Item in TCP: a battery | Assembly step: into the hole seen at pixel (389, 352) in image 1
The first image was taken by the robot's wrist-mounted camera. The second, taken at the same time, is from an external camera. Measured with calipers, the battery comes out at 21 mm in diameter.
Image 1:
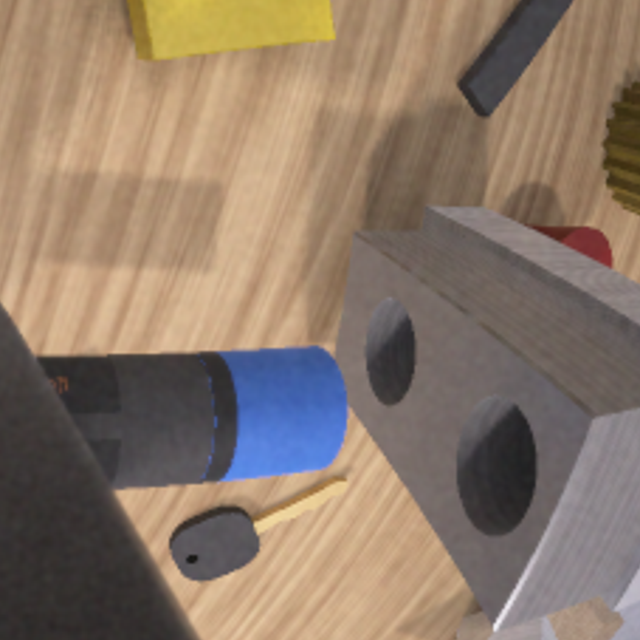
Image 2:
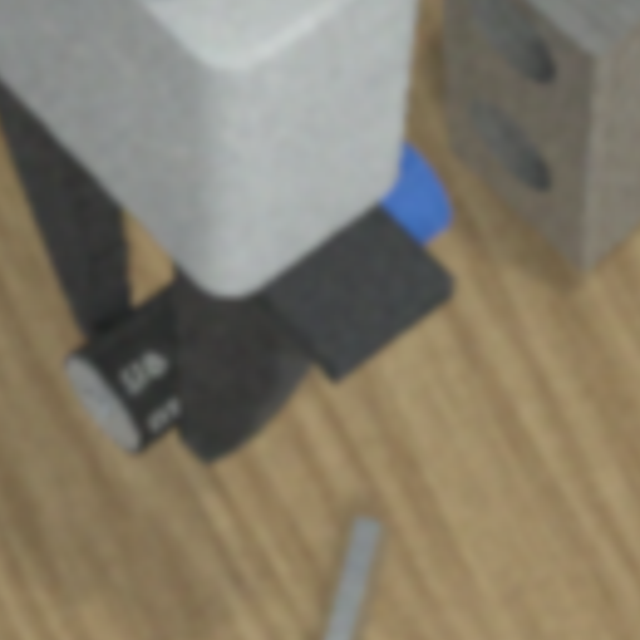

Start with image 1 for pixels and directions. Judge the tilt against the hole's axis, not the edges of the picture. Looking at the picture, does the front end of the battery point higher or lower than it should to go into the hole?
higher
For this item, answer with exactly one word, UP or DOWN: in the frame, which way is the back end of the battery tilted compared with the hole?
DOWN
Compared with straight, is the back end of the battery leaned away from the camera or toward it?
Toward the camera
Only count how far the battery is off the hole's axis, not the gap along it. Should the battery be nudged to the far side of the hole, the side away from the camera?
Yes
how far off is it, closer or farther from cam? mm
closer, 16.8 mm
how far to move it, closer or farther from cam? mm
farther, 16.8 mm
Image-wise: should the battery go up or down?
Up
